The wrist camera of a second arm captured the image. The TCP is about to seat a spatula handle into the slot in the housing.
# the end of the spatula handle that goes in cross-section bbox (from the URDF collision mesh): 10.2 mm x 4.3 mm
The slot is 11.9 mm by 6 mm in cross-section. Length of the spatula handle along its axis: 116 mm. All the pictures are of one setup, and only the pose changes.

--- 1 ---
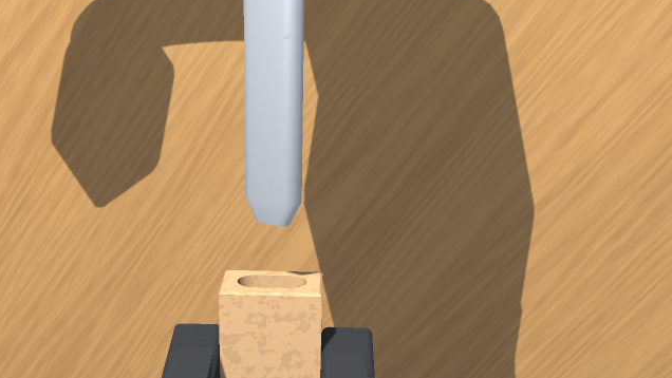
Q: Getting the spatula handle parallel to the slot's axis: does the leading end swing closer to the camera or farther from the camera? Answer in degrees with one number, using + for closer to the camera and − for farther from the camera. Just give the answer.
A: -1
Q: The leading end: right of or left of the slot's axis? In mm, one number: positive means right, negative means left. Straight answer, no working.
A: 0.2
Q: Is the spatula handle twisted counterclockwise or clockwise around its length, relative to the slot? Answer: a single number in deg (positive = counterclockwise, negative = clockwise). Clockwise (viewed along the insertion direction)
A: -31
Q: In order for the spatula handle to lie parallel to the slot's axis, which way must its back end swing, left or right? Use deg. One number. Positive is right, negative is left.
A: 0
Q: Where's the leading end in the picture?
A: [273, 222]
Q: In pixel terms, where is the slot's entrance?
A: [272, 281]
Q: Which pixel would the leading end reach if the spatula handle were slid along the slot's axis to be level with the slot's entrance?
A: [273, 285]
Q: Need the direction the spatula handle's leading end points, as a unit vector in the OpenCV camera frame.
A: [0.00, 0.94, 0.34]

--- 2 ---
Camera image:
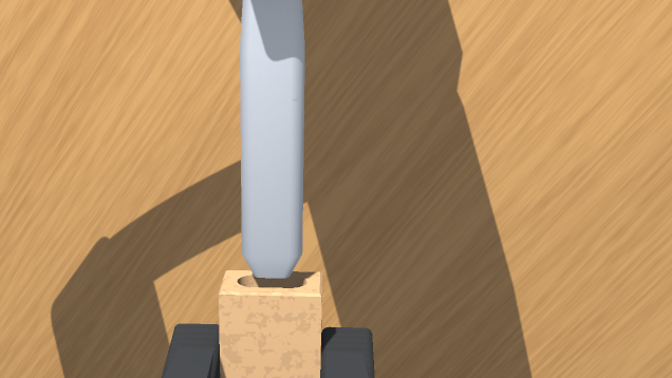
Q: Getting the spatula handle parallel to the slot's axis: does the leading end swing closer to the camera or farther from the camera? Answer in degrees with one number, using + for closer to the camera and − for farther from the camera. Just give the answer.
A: 0
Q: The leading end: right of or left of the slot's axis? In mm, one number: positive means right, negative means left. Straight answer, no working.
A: 0.0
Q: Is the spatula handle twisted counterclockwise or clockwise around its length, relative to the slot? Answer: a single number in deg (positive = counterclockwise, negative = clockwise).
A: 0
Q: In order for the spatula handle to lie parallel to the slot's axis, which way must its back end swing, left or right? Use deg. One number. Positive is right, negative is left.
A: 0
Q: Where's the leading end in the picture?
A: [272, 275]
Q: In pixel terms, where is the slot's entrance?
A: [272, 281]
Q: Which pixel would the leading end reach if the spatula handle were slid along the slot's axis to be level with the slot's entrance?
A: [272, 281]
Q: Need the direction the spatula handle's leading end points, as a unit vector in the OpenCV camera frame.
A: [0.00, 0.94, 0.34]

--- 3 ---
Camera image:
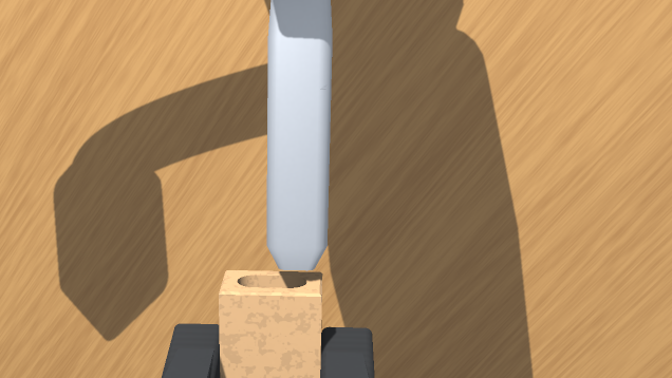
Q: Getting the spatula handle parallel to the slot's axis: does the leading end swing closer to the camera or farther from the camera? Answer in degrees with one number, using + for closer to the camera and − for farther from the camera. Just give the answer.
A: -4
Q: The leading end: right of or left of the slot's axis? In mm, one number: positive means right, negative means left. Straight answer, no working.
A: 4.2
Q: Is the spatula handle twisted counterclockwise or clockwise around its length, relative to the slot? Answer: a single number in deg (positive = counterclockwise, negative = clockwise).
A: 1
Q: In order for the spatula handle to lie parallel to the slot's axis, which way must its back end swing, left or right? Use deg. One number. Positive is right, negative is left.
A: 0
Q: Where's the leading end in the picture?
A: [296, 268]
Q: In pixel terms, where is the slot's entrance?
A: [272, 281]
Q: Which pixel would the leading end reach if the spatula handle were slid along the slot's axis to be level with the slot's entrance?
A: [296, 281]
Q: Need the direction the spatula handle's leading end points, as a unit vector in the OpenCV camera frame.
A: [-0.01, 0.96, 0.28]

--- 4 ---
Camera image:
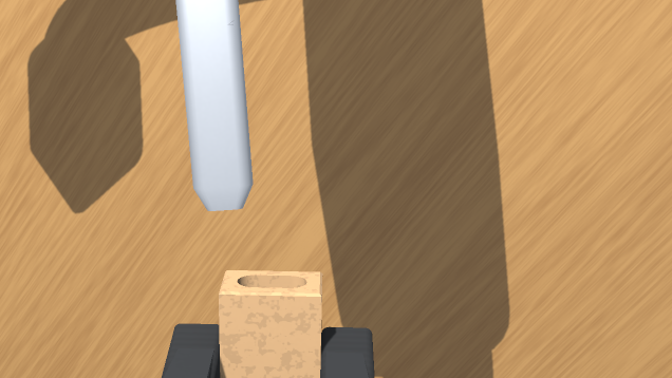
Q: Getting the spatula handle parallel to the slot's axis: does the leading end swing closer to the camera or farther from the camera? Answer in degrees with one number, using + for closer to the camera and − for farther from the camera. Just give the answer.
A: -8
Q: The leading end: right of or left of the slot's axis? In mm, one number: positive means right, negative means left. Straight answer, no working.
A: -7.9
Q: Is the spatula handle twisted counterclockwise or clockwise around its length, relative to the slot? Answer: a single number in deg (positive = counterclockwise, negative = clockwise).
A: -1
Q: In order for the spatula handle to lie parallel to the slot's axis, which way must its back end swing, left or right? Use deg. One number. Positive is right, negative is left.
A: 4
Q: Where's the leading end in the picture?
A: [225, 209]
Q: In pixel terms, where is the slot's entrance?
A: [272, 281]
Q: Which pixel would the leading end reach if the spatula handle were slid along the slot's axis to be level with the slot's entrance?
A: [226, 273]
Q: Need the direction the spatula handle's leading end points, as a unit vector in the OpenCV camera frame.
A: [0.08, 0.98, 0.21]

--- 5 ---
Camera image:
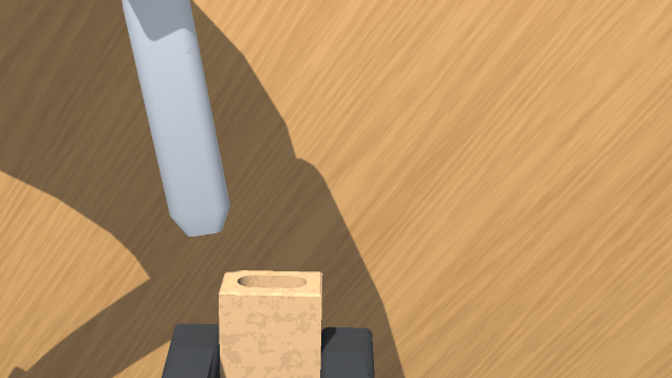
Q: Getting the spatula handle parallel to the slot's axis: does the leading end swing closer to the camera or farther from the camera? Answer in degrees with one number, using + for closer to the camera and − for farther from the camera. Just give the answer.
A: 4
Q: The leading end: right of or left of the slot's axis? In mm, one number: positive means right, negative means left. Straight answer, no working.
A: -11.3
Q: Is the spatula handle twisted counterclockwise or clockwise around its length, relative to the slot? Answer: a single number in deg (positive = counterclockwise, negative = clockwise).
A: 2
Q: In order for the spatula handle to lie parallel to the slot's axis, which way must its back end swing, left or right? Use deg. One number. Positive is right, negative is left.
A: 10
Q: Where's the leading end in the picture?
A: [204, 231]
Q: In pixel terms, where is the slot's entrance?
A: [272, 281]
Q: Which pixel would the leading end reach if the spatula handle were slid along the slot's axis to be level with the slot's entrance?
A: [205, 281]
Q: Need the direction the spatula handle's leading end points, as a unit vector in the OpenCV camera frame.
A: [0.17, 0.90, 0.41]

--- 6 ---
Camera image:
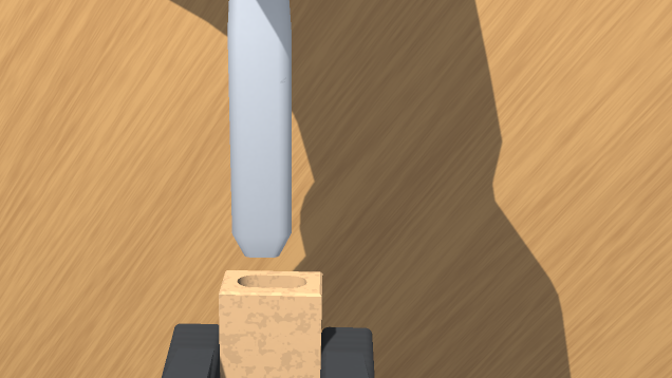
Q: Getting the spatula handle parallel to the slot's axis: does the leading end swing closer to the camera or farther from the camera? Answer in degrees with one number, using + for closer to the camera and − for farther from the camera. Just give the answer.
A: 0
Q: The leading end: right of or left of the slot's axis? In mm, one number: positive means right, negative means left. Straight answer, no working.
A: -1.7
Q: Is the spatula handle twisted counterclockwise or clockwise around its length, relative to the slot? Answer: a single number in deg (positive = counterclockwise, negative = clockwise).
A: 1
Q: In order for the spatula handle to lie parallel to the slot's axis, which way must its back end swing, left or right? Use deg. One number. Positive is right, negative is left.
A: 0
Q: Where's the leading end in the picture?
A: [261, 255]
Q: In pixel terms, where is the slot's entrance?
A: [272, 281]
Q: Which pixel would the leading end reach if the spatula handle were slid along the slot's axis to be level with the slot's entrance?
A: [262, 272]
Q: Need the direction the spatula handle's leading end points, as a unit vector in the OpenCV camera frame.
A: [0.01, 0.94, 0.35]

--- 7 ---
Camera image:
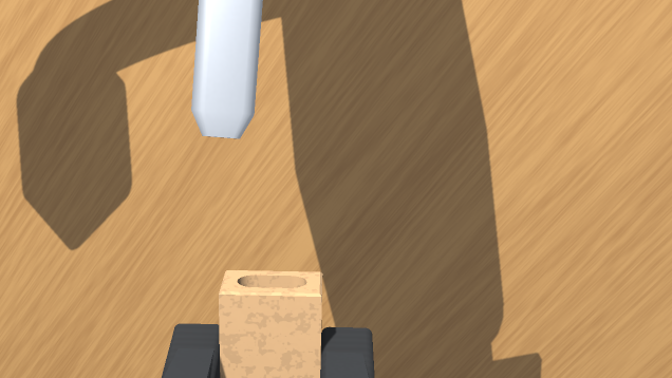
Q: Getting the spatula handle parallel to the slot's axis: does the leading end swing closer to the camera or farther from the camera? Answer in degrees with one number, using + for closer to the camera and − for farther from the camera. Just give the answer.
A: -13
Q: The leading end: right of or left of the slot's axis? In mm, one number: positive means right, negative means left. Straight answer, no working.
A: -8.3
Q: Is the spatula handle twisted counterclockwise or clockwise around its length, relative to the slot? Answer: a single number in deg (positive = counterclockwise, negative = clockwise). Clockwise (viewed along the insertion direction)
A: 11
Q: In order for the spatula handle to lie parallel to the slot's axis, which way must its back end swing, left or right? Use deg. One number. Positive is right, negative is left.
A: -5
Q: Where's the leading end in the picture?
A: [221, 137]
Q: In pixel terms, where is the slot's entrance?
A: [272, 281]
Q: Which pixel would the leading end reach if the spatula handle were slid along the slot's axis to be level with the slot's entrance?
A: [223, 280]
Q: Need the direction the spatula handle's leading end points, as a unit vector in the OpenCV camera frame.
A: [-0.08, 0.99, 0.12]

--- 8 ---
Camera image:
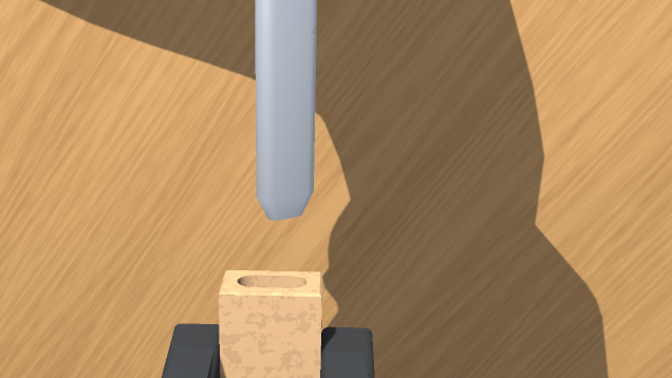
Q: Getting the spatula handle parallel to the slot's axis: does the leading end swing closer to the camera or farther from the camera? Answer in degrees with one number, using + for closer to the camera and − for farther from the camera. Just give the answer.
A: 4
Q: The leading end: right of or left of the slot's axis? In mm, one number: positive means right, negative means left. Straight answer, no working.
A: 2.1
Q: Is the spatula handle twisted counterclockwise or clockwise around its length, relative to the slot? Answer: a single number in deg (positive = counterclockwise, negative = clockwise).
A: 32
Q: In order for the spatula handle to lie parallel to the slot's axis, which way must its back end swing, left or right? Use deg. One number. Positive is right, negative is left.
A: 0
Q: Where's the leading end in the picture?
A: [285, 216]
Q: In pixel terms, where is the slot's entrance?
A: [272, 281]
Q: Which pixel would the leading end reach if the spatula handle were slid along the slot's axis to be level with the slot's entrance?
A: [284, 280]
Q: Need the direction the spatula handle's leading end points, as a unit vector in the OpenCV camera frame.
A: [0.00, 0.91, 0.40]
